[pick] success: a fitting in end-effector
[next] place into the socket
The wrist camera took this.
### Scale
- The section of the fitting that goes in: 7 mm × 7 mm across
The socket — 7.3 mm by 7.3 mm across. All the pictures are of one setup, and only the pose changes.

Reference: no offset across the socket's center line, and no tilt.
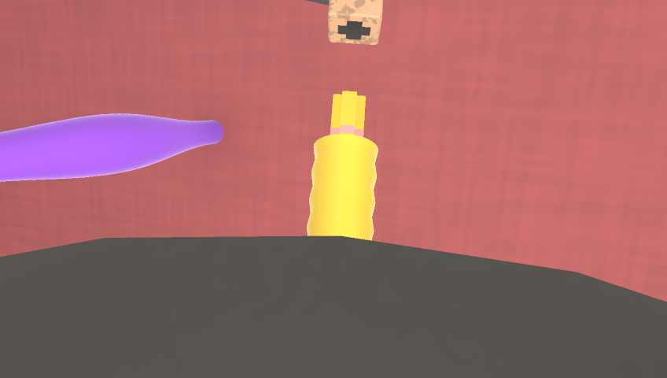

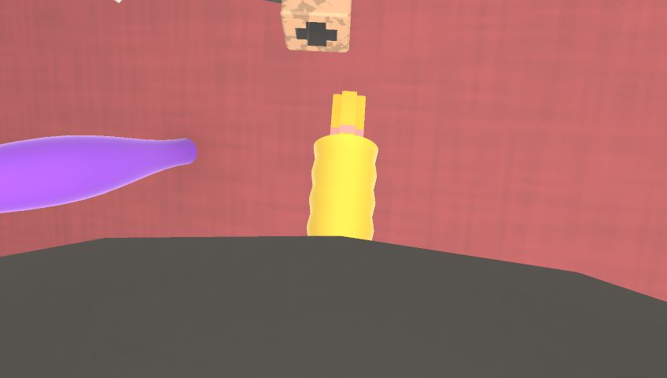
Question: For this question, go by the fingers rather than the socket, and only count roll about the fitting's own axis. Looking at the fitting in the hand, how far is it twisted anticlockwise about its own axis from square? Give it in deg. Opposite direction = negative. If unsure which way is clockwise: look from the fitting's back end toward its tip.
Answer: 0.0
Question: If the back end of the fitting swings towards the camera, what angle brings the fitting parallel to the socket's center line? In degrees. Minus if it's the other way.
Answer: 1.2
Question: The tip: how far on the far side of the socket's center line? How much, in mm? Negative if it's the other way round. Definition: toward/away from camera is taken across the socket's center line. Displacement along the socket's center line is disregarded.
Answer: 20.6
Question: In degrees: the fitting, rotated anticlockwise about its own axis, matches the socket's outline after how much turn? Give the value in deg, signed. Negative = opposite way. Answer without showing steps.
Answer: 0.0
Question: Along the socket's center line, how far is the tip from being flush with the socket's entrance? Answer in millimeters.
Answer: 1.8 mm

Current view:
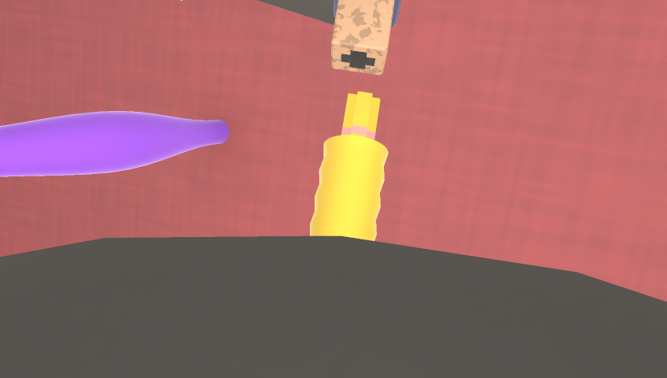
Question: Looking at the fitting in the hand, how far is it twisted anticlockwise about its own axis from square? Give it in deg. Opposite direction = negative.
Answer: -2.3
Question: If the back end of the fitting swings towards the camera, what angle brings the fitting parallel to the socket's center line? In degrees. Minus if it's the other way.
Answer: 0.3
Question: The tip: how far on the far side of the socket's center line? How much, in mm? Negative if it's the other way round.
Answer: 2.4
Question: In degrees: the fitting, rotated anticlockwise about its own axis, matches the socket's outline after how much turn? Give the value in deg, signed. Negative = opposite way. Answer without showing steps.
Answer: 2.3
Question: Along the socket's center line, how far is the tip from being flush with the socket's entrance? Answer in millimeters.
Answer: 7.5 mm

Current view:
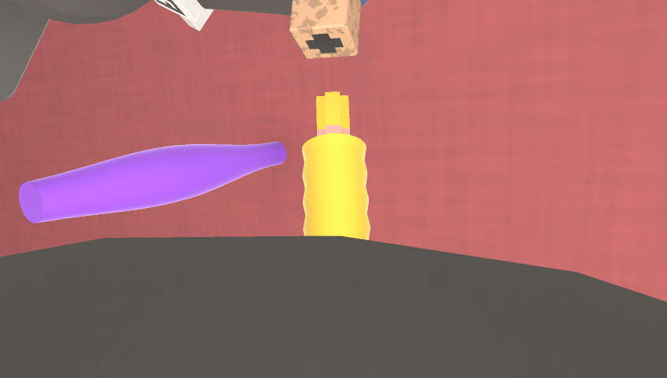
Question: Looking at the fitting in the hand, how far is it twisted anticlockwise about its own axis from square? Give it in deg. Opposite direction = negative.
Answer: 0.1
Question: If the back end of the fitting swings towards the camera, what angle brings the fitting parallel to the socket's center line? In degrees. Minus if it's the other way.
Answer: -1.6
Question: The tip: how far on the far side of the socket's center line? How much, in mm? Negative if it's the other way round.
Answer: 8.8
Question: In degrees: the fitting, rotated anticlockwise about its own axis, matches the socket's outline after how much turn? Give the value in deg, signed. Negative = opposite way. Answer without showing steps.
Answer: 14.4
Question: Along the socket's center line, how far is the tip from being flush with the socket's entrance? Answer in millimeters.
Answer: 7.9 mm

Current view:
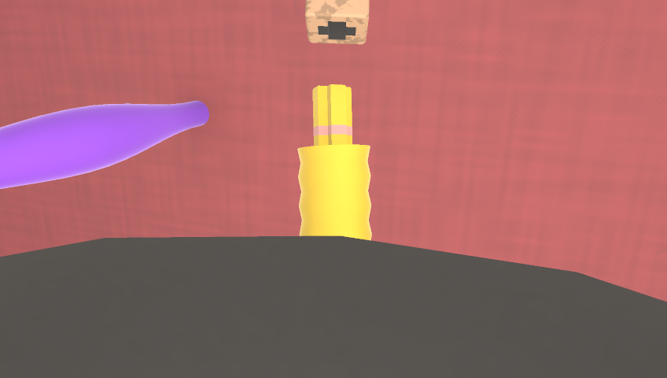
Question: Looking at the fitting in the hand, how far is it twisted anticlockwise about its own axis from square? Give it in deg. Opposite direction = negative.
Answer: -21.8
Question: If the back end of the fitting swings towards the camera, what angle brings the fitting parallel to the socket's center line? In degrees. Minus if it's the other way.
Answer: 9.8
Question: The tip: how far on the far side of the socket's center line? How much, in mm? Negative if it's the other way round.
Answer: 3.3
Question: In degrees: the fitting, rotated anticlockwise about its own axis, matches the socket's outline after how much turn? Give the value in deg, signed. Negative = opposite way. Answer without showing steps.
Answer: 21.1
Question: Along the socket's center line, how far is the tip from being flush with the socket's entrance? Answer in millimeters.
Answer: 10.2 mm

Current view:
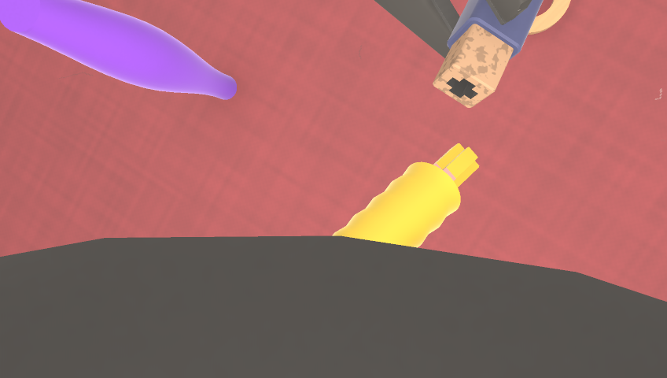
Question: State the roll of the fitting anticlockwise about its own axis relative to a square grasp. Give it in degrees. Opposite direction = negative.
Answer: -17.7
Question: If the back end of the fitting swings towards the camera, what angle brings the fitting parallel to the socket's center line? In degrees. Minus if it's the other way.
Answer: -6.8
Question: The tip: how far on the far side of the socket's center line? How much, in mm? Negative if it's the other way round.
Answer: -1.0
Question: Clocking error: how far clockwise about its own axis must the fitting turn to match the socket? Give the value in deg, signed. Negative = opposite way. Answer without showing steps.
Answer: 2.1
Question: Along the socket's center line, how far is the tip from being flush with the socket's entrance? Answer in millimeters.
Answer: 16.6 mm

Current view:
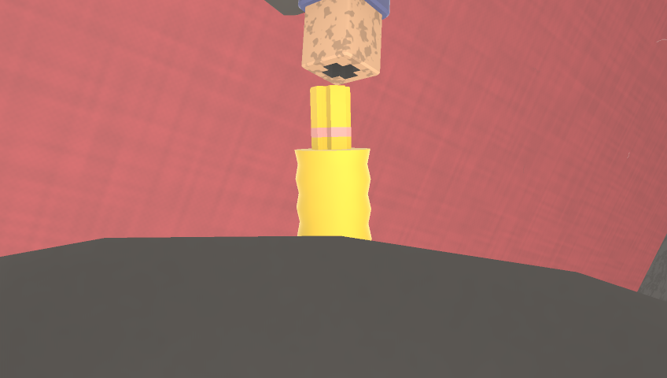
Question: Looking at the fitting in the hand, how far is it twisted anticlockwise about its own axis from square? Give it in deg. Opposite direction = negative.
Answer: -26.3
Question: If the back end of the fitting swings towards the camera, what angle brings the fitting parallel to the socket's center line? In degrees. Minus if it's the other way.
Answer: 15.8
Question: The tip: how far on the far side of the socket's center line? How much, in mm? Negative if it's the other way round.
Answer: -3.6
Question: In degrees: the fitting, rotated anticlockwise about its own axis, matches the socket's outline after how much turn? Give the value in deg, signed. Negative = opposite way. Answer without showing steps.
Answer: -26.7
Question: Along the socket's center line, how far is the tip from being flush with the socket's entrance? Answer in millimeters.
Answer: 4.8 mm

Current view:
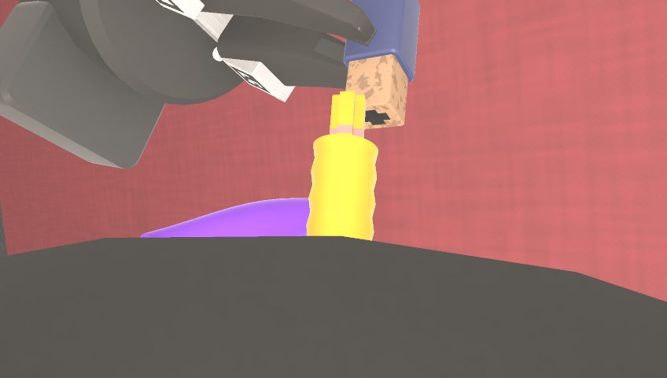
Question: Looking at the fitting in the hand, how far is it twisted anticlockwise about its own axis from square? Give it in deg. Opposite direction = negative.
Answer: 8.8
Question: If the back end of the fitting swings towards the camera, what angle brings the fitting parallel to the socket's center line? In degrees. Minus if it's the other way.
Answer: 4.5
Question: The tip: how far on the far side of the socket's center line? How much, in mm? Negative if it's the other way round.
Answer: -10.5
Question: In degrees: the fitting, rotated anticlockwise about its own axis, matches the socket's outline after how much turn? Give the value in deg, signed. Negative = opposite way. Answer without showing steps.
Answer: 17.8
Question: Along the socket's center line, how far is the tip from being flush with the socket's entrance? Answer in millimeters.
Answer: 1.3 mm
